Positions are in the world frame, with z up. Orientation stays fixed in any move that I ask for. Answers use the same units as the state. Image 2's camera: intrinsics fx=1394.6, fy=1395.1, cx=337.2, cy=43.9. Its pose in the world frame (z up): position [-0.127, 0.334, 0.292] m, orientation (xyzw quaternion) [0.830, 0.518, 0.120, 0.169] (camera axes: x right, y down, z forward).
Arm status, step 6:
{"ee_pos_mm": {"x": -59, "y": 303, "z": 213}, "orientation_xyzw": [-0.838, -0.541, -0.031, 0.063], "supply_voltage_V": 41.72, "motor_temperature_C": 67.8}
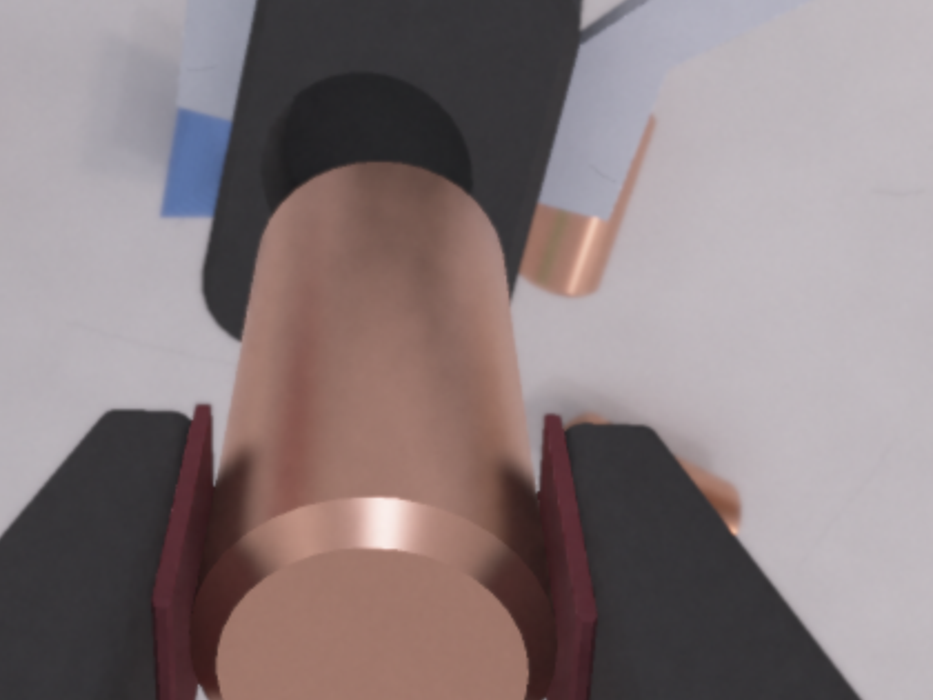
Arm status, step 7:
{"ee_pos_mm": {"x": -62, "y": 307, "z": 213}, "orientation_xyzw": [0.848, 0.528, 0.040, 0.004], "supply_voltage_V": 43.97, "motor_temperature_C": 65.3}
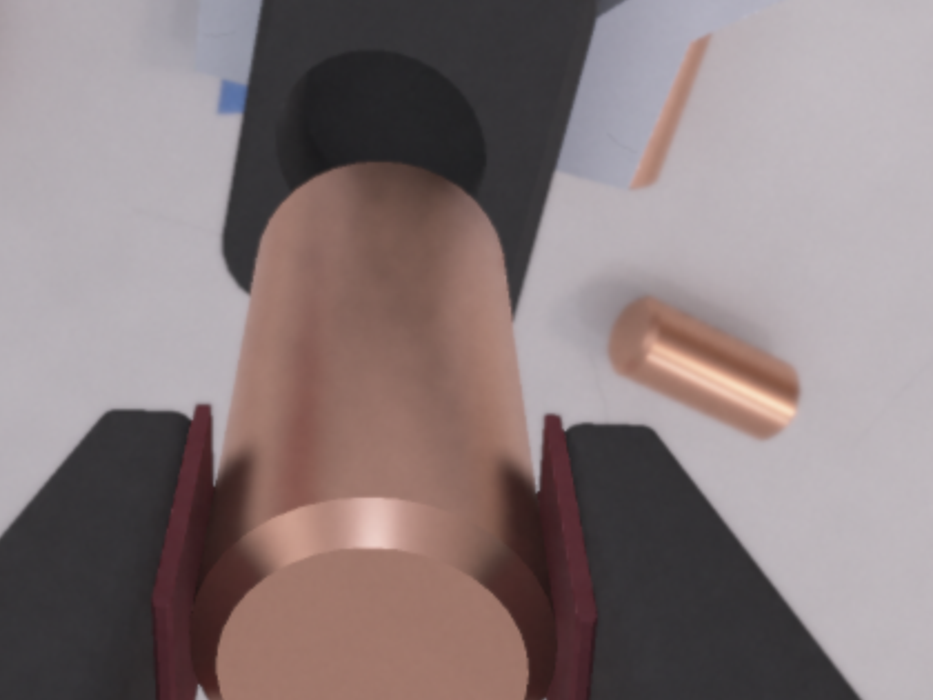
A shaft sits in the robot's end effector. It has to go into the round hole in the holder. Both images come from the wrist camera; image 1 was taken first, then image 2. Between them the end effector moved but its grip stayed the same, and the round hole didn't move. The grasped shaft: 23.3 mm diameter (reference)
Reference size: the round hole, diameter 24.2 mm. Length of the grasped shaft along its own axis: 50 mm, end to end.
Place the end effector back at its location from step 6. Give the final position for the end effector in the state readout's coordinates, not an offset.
{"x": -59, "y": 303, "z": 213}
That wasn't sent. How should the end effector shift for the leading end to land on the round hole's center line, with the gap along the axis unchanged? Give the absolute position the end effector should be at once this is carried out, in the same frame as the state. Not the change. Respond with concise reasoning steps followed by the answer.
Now at {"x": -62, "y": 307, "z": 213}
Move by {"x": -2, "y": -5, "z": -1}
x: -62 - 2 = -64
y: 307 - 5 = 302
z: 213 - 1 = 212
So: {"x": -64, "y": 302, "z": 212}
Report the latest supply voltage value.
43.97 V
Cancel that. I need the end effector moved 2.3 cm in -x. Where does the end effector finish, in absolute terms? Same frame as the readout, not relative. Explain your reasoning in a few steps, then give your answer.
Now at {"x": -62, "y": 307, "z": 213}
Move by {"x": -23, "y": 0, "z": 0}
x: -62 - 23 = -85
y: 307 + 0 = 307
z: 213 + 0 = 213
So: {"x": -85, "y": 307, "z": 213}
